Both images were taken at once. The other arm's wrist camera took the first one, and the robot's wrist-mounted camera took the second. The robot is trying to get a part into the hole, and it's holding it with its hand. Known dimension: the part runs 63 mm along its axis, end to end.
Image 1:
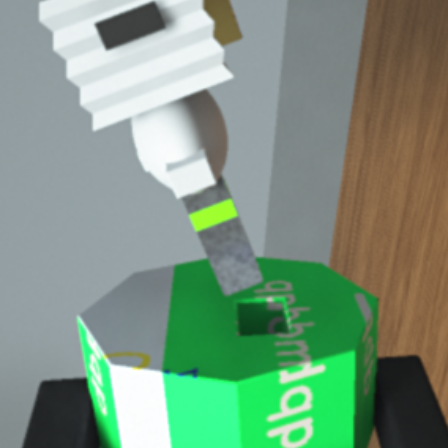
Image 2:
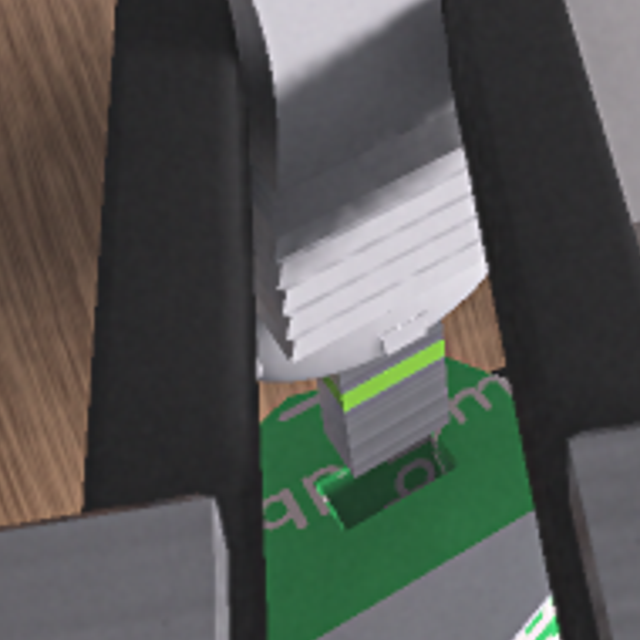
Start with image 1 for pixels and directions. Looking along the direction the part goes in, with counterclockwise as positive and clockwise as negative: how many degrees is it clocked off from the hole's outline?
4°
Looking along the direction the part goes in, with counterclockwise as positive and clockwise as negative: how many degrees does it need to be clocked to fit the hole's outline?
-4°
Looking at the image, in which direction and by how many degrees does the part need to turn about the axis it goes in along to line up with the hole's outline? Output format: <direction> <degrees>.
clockwise 4
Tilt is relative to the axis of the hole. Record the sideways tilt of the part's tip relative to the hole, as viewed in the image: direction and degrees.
Right, 18°
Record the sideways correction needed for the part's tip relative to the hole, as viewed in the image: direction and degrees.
Left, 18°
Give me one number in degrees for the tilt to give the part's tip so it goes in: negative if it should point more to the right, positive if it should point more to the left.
+18°
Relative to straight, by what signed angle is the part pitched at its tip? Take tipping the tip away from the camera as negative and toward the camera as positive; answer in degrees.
-4°
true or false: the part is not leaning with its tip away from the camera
false
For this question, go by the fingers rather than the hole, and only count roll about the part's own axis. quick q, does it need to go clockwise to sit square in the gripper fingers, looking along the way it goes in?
yes
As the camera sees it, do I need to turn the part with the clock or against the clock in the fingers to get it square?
with
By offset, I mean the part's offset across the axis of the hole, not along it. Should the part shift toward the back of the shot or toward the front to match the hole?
Toward the back
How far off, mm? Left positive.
3 mm
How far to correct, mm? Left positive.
-3 mm
